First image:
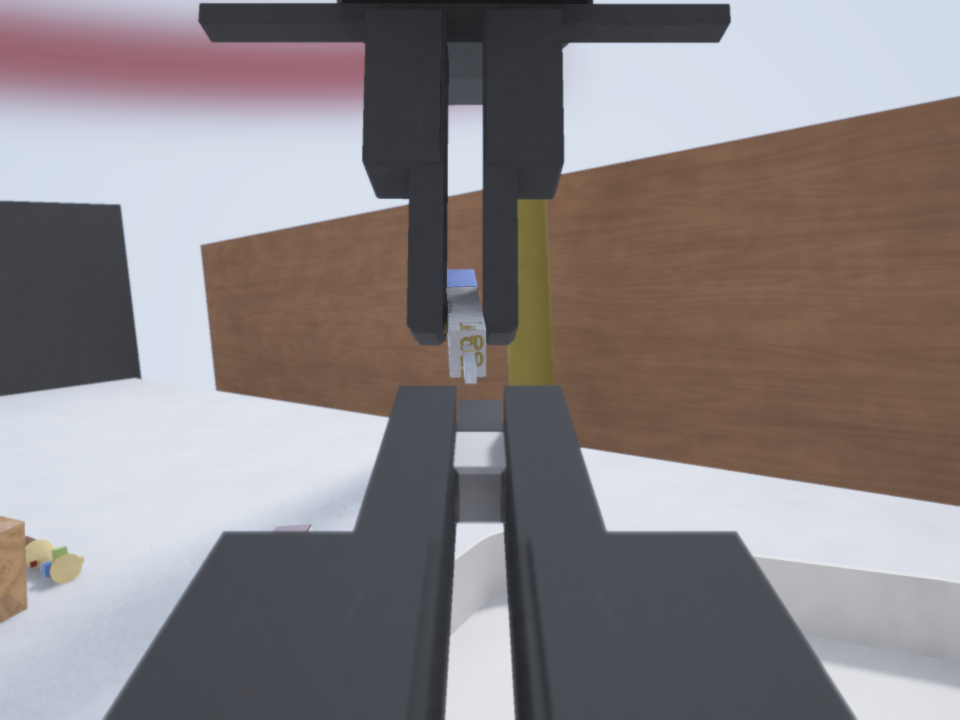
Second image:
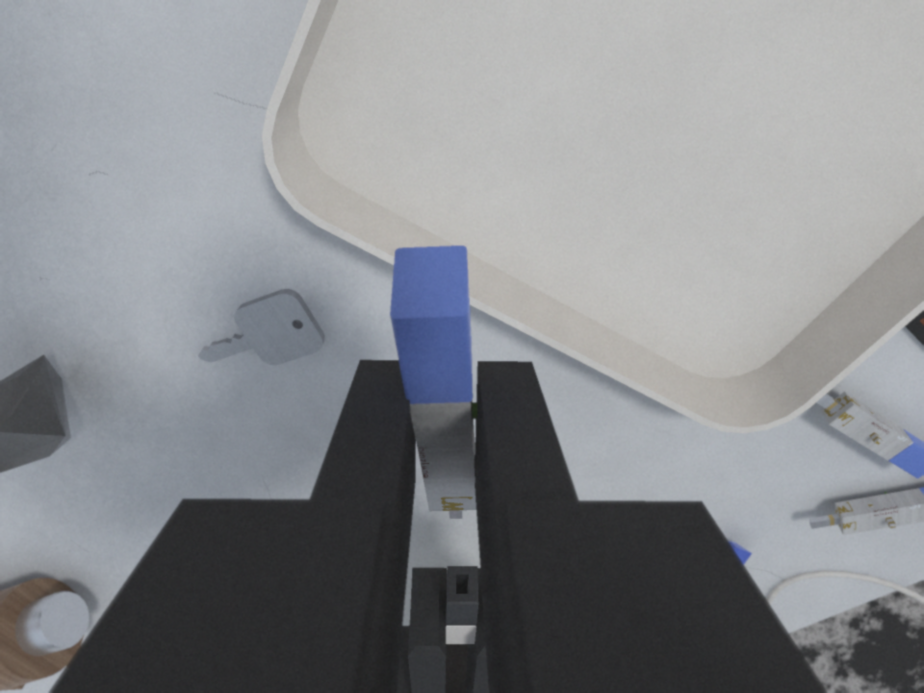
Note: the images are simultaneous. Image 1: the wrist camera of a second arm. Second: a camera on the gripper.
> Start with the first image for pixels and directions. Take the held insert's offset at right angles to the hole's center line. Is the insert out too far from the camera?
Yes

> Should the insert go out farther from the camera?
No

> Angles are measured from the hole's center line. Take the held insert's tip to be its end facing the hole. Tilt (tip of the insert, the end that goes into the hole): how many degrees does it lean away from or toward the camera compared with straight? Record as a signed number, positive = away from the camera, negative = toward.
4°

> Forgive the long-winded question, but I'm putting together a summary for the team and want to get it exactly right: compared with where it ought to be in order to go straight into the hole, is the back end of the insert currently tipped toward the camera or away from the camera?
Toward

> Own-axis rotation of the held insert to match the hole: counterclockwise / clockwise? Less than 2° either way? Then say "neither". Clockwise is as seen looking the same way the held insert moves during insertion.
neither
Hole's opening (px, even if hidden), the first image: [480, 423]
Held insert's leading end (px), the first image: [470, 374]
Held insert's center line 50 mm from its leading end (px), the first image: [460, 299]
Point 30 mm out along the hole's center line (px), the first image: [480, 363]
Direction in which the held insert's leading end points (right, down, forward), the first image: [0.07, 0.39, -0.92]
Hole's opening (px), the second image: [462, 583]
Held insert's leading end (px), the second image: [456, 508]
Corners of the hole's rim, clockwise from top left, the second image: [456, 574], [468, 574], [468, 593], [456, 593]
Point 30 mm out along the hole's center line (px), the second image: [466, 512]
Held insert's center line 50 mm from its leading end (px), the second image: [436, 333]
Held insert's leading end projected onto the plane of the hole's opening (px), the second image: [453, 575]
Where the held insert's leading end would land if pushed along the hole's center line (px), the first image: [468, 433]

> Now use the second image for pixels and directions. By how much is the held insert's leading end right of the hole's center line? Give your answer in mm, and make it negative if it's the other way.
-1.9
